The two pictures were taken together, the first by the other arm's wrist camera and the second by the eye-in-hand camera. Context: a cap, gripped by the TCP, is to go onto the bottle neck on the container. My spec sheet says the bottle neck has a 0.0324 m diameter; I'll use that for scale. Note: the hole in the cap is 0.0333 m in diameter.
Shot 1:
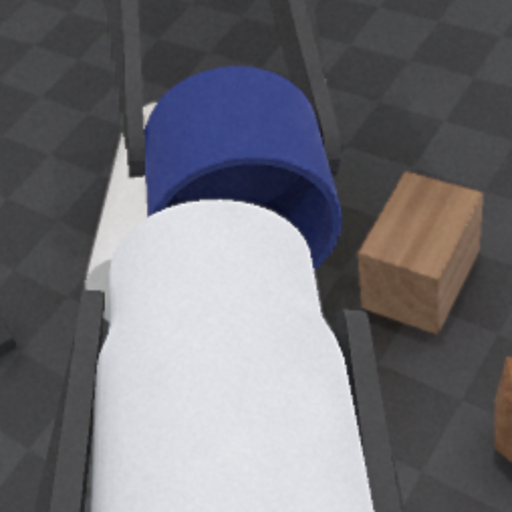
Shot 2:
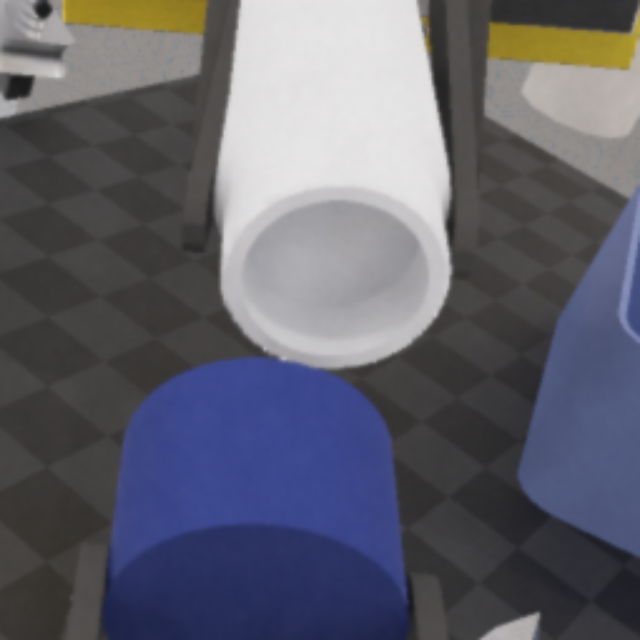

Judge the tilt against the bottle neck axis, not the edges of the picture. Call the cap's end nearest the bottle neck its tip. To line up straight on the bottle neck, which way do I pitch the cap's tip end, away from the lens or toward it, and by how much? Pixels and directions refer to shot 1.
Away from the lens, 2°
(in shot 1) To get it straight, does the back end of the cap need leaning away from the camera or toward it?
Toward the camera
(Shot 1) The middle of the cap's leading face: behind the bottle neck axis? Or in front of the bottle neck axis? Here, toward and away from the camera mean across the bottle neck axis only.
Behind
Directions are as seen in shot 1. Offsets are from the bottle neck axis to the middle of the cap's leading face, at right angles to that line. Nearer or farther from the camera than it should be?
farther
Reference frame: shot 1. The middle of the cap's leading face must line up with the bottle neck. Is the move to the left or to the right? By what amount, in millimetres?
6.6 mm left
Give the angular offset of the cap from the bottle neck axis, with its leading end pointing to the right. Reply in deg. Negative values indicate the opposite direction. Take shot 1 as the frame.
+1
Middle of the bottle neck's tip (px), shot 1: (210, 269)
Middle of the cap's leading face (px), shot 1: (244, 231)
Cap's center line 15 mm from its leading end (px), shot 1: (236, 180)
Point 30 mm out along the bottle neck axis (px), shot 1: (200, 147)
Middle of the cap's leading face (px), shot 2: (256, 458)
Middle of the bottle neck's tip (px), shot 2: (333, 281)
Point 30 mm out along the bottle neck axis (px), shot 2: (339, 417)
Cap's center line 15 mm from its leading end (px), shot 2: (255, 540)
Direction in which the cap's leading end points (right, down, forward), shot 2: [0.08, -0.69, 0.72]
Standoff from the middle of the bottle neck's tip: 22.8 mm
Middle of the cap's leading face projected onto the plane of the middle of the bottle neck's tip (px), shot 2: (259, 357)
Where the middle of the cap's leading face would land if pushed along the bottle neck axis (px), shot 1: (256, 326)
